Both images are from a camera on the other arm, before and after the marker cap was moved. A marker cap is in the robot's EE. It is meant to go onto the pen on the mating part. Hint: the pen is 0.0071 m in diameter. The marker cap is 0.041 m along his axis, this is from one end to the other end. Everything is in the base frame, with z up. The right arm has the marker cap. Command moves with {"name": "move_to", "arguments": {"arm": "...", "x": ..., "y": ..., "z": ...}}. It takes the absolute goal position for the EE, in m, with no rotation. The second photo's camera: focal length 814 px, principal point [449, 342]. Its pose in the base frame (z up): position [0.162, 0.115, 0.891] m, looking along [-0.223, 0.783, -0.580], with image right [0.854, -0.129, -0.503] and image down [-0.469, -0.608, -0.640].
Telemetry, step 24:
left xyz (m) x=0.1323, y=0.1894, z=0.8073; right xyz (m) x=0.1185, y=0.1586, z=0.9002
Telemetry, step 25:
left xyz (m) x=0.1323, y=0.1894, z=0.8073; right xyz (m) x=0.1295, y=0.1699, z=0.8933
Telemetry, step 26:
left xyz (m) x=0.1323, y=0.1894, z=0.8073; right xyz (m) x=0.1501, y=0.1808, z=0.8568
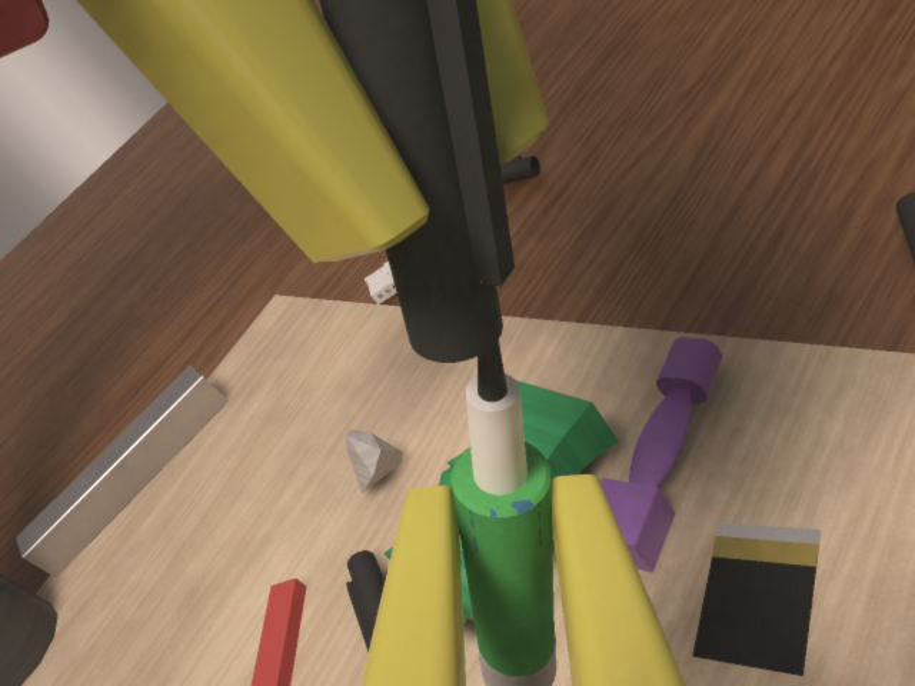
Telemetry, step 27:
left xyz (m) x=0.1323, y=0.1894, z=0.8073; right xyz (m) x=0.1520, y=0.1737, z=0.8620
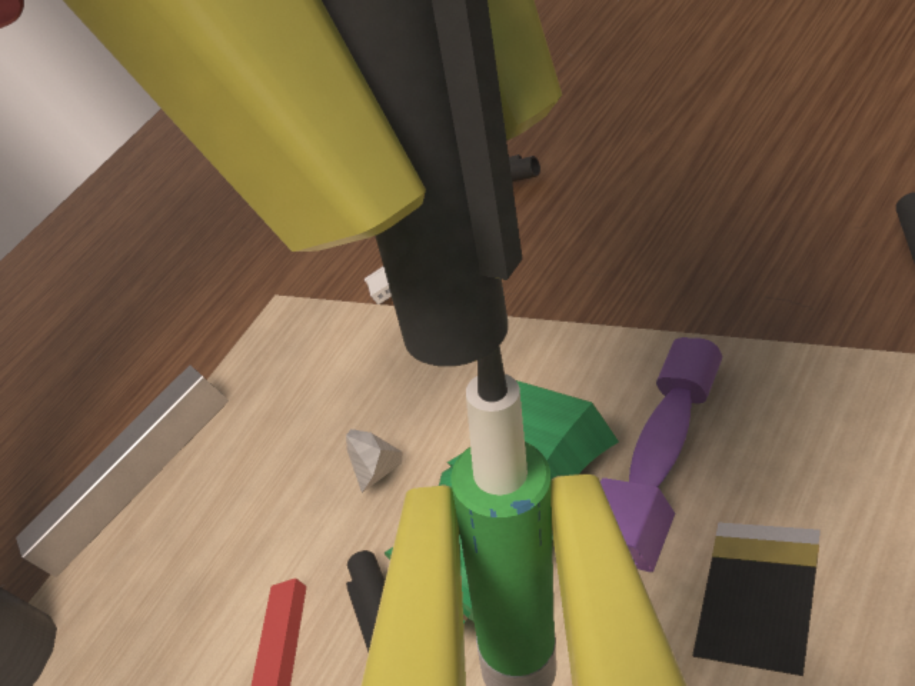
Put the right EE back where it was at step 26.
{"name": "move_to", "arguments": {"arm": "right", "x": 0.1501, "y": 0.1808, "z": 0.8568}}

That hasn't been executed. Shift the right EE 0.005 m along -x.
{"name": "move_to", "arguments": {"arm": "right", "x": 0.1470, "y": 0.1737, "z": 0.8620}}
